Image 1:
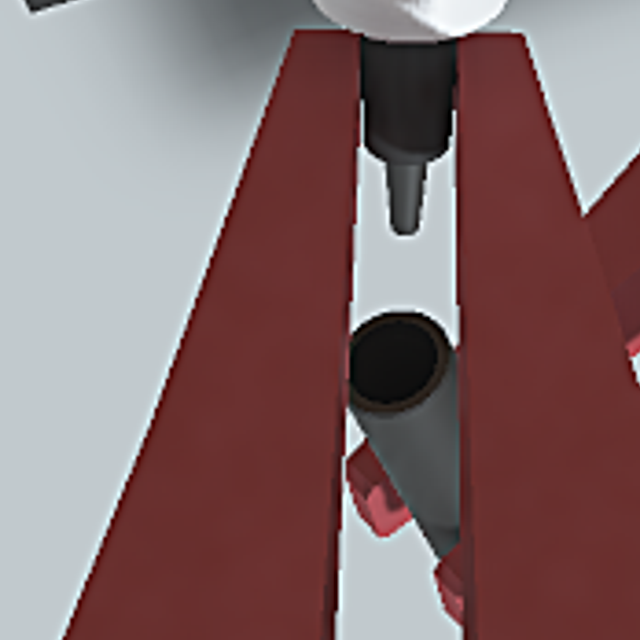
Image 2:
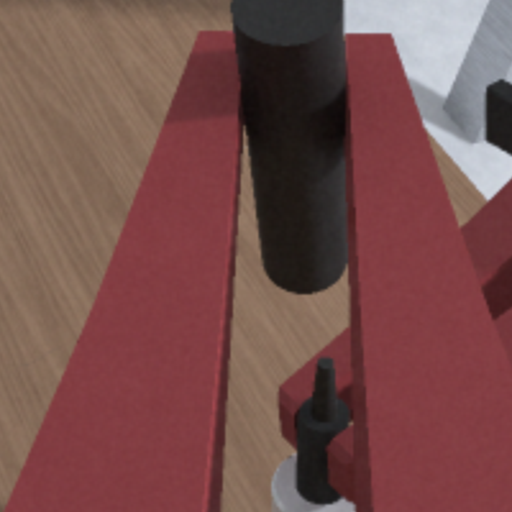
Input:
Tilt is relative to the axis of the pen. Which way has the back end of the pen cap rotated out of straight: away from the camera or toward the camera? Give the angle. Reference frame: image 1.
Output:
Away from the camera, 16°
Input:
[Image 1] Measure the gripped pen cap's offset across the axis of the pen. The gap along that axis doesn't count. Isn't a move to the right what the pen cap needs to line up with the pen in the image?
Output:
Yes
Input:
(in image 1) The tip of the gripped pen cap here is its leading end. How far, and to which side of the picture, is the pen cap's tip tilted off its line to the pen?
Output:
15° to the left
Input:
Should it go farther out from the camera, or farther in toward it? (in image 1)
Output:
Farther in toward the camera, 3.3 mm.
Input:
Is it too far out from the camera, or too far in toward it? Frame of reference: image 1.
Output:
Too far out from the camera, 3.3 mm.
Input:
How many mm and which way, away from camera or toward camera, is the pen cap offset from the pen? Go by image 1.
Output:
3.3 mm away from the camera.
